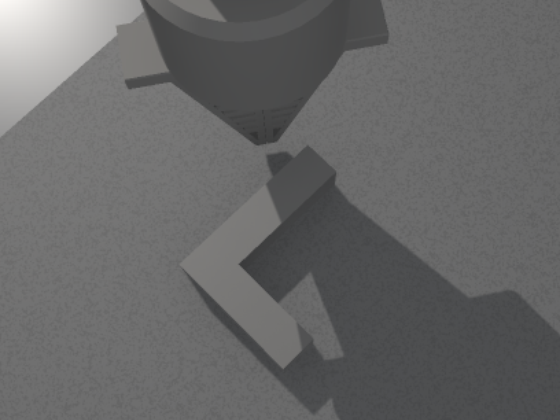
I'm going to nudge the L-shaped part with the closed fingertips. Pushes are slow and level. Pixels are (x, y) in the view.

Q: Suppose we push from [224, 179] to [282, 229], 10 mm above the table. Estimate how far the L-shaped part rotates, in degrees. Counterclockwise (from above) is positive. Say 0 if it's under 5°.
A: -25
